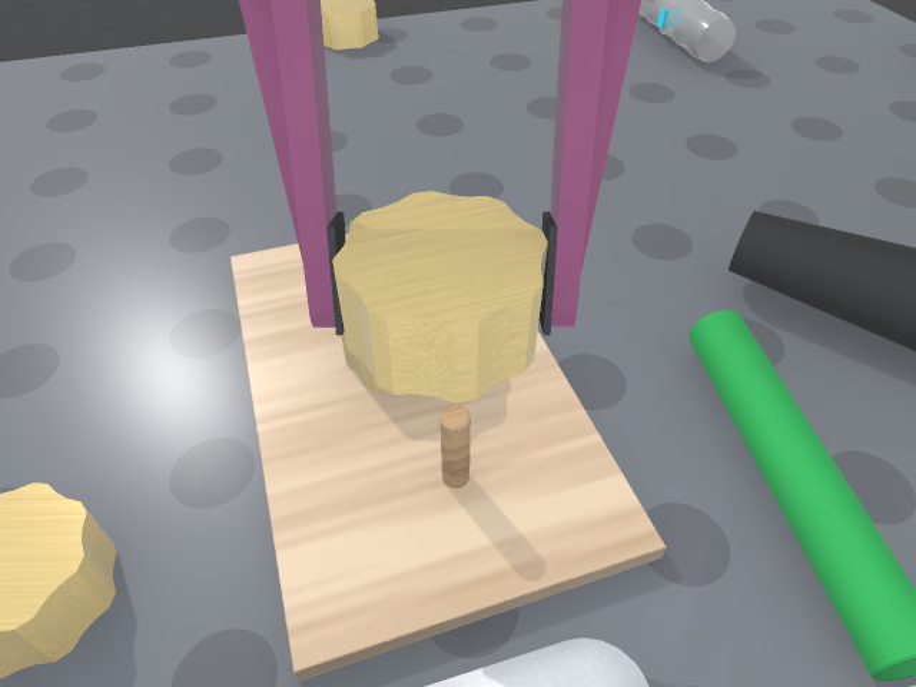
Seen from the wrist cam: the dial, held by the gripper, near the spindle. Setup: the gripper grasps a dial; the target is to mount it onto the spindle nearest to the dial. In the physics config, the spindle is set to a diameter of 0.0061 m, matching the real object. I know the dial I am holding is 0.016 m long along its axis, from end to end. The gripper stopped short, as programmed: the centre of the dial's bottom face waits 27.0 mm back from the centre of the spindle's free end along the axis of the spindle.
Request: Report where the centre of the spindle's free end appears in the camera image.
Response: (455, 415)
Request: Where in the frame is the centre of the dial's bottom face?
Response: (443, 328)
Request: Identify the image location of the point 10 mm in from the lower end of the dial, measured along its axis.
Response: (442, 282)
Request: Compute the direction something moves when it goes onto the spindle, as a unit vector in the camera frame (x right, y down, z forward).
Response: [0.00, 0.69, 0.72]
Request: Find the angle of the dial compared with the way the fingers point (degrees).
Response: 20.8
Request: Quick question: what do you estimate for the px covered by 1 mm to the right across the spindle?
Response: 5.1
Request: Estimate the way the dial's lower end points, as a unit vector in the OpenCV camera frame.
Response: [0.00, 0.70, 0.72]
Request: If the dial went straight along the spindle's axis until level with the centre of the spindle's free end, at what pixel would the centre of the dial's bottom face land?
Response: (446, 427)
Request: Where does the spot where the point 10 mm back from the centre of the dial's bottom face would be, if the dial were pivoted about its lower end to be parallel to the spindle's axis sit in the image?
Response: (442, 282)
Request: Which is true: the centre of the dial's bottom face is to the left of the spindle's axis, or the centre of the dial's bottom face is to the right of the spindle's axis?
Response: left
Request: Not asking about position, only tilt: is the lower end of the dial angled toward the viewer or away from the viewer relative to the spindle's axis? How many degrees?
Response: 0.0 deg
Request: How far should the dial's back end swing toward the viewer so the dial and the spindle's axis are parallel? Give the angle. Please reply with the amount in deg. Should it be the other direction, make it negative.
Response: 0.0
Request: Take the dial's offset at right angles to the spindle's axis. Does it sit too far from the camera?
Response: No.
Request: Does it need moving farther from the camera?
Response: Yes.
